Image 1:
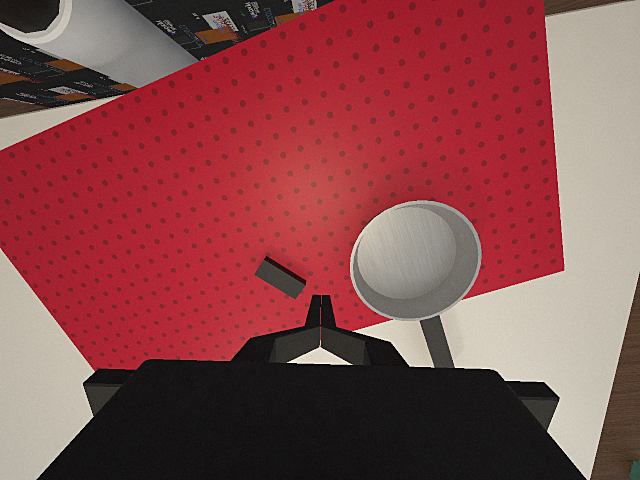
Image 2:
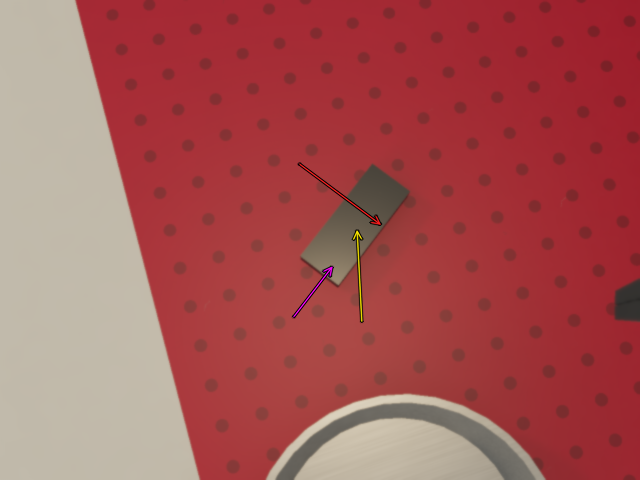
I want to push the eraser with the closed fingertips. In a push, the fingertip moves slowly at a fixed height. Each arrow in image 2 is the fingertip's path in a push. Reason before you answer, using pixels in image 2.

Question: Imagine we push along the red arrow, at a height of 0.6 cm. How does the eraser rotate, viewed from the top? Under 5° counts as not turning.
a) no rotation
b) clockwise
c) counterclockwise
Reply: Center of mass: (355, 225)
Path: (299, 164) to (379, 224)
Looking along the push, its line passes 0.8 cm left of the center of mass.
Pushing on the left turns it clockwise.
Answer: b
